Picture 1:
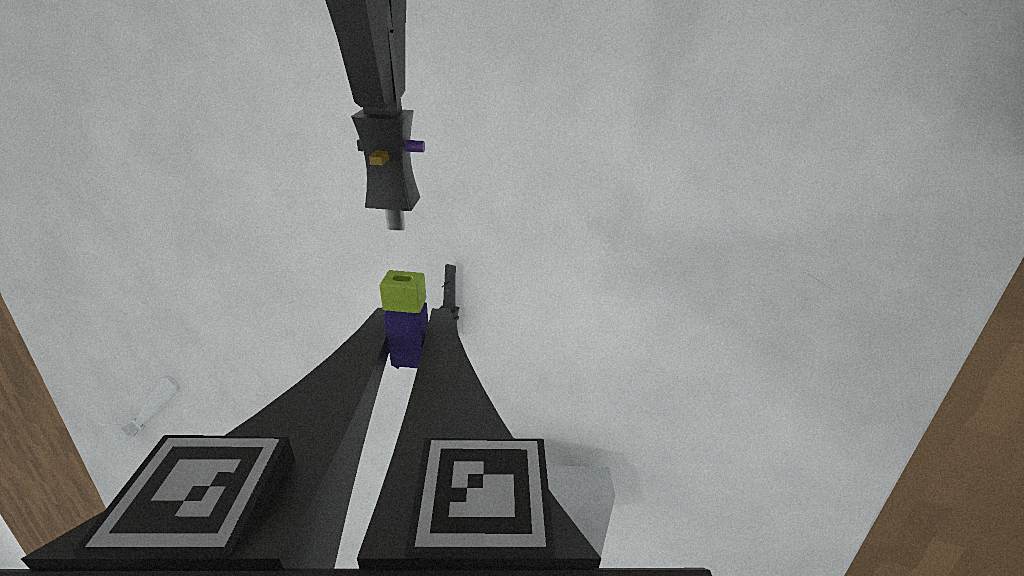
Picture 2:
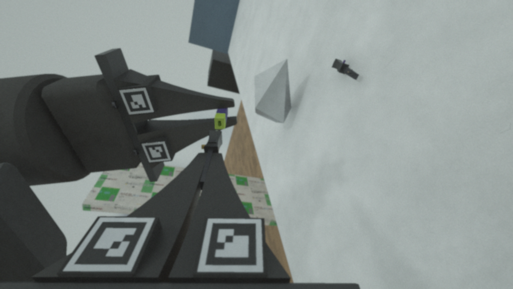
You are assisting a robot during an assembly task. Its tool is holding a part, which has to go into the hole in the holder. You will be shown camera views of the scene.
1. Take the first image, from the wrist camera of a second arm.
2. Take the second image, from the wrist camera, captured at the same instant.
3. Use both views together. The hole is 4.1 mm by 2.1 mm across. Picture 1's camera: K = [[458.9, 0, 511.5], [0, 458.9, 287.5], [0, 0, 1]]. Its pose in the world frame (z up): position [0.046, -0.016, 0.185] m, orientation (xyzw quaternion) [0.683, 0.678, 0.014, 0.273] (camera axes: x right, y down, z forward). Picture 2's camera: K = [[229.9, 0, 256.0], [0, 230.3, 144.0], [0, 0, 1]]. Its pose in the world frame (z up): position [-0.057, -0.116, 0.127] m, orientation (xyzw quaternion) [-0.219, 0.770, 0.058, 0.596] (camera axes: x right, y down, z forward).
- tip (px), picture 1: (396, 228)
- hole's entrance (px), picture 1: (402, 277)
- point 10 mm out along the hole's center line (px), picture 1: (397, 234)
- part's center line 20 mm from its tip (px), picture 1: (384, 122)
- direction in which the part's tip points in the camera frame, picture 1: [-0.04, 0.83, 0.56]
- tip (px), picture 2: (217, 132)
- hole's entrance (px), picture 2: (219, 123)
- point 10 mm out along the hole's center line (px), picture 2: (217, 131)
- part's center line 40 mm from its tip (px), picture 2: (204, 178)
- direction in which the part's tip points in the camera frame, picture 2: [-0.01, -0.53, 0.85]
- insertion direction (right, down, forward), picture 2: [-0.01, -0.53, 0.85]
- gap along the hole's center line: 11 mm
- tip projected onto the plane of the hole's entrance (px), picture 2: (219, 123)
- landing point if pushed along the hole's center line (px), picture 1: (402, 277)
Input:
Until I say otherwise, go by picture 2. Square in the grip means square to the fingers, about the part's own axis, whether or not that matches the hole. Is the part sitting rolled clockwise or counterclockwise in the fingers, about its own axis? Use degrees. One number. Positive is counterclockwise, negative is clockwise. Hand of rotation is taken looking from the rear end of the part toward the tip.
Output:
0
